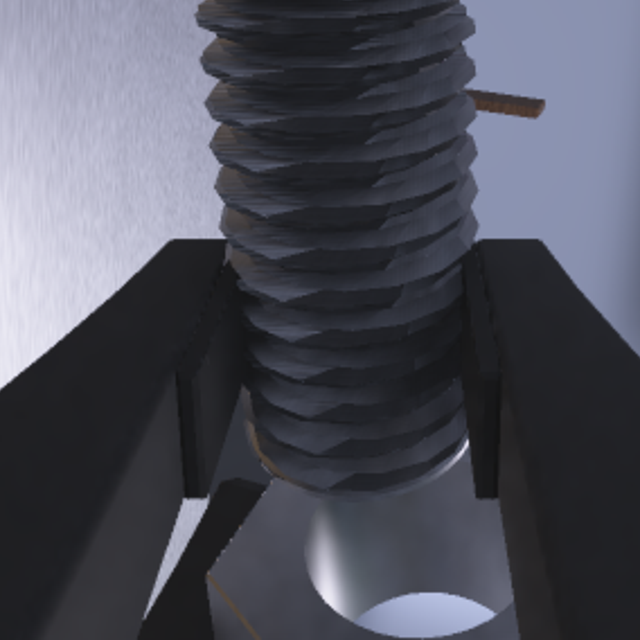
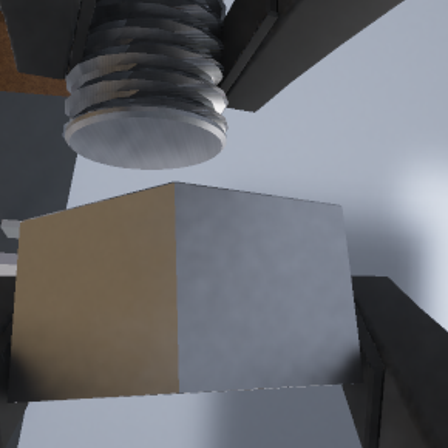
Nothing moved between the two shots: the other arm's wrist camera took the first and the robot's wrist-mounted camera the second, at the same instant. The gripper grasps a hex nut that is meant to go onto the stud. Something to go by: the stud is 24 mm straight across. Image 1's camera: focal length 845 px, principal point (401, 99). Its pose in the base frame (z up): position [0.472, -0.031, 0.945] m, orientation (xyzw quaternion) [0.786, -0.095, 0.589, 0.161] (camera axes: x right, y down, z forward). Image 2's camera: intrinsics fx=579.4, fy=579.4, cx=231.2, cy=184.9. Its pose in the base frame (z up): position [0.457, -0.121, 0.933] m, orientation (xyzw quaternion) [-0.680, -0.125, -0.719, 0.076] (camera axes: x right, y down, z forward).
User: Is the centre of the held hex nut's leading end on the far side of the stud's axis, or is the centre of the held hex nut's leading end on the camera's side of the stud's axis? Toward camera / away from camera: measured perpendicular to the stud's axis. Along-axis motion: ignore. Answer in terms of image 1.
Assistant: camera's side

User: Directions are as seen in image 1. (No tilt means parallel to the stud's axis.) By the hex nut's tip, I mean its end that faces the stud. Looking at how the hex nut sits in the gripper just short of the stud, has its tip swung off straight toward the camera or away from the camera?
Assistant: Its tip has swung 4° away from the camera.

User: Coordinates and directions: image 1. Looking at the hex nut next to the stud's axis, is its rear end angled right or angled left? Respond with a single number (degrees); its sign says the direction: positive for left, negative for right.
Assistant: 0
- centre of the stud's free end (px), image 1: (363, 418)
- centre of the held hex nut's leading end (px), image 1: (420, 535)
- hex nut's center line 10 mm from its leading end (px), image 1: (424, 610)
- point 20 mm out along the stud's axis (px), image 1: (373, 564)
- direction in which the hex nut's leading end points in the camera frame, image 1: [-0.05, -0.96, -0.28]
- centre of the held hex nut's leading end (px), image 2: (188, 235)
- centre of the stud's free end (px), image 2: (147, 146)
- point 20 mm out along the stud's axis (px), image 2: (144, 286)
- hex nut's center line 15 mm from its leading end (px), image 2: (191, 348)
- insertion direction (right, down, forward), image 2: [-0.02, -0.96, 0.28]
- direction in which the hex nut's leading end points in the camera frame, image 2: [-0.05, -0.94, 0.34]
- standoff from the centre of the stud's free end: 13 mm
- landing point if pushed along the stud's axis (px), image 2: (188, 145)
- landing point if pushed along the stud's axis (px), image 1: (416, 433)

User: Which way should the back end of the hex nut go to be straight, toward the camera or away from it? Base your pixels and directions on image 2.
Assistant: Away from the camera, by 4°.
